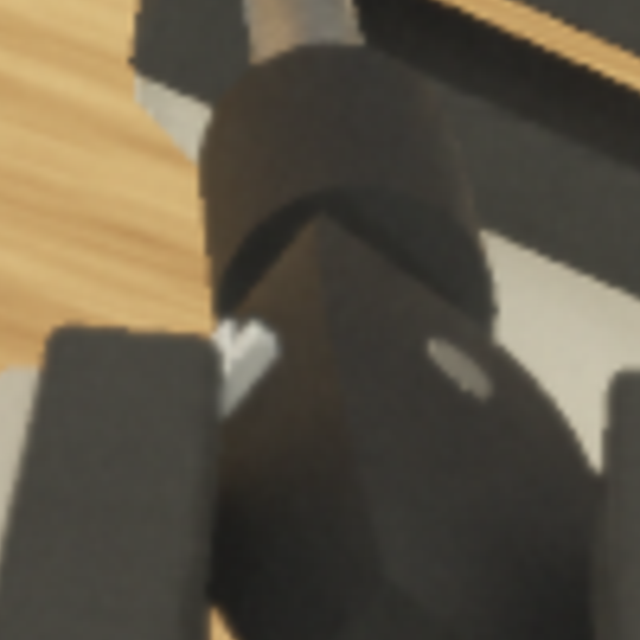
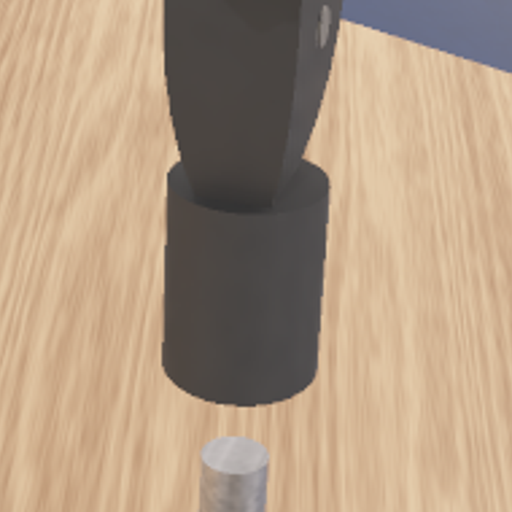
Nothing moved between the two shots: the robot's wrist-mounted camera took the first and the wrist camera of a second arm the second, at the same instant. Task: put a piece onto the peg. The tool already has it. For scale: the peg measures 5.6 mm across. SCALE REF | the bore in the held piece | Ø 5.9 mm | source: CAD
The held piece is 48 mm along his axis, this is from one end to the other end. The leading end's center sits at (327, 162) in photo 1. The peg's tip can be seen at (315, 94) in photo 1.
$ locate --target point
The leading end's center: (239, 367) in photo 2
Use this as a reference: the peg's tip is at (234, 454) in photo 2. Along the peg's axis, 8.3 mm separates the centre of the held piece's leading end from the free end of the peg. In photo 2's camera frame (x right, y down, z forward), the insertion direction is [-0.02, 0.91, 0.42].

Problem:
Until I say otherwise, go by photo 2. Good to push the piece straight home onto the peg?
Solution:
Yes. It's lined up and straight, so slide it straight on.
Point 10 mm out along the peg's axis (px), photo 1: (331, 177)
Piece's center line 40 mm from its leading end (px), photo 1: (408, 593)
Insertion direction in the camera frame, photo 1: [-0.08, -0.23, 0.97]
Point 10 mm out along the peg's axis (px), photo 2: (240, 349)
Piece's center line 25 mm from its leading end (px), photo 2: (253, 76)
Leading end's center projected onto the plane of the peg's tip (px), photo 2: (234, 454)
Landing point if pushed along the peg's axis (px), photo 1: (314, 94)
